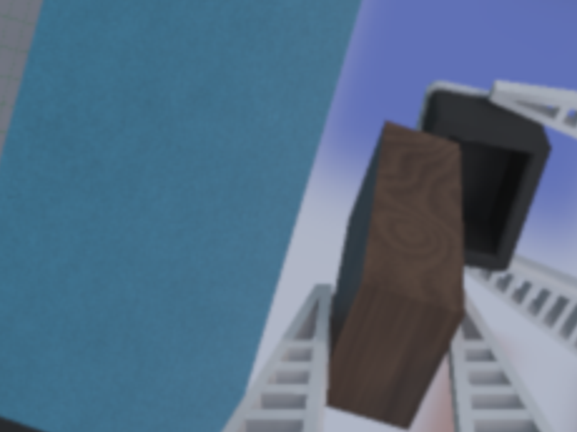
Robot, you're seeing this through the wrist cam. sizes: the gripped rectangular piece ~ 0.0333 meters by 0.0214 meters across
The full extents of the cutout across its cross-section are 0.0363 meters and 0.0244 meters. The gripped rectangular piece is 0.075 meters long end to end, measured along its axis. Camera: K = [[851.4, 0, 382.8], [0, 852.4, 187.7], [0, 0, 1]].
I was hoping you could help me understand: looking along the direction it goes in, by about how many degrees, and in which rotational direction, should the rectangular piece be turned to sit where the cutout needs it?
6° counterclockwise
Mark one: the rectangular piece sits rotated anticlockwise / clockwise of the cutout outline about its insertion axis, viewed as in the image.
clockwise
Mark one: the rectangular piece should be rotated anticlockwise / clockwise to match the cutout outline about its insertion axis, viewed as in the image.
anticlockwise
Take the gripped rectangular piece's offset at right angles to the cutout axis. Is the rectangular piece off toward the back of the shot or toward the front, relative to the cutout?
Toward the front
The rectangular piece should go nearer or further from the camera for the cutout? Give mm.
Further, 13.8 mm.
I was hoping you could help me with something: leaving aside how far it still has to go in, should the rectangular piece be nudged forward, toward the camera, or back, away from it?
back
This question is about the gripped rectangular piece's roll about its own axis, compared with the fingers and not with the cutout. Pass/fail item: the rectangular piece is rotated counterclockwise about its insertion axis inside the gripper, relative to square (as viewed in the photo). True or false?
False
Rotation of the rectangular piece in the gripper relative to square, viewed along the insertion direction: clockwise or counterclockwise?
Clockwise
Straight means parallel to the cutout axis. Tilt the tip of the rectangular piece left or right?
Left
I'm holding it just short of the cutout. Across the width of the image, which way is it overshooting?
To the left.
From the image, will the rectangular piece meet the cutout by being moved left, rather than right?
No
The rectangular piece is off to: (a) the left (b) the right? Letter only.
a
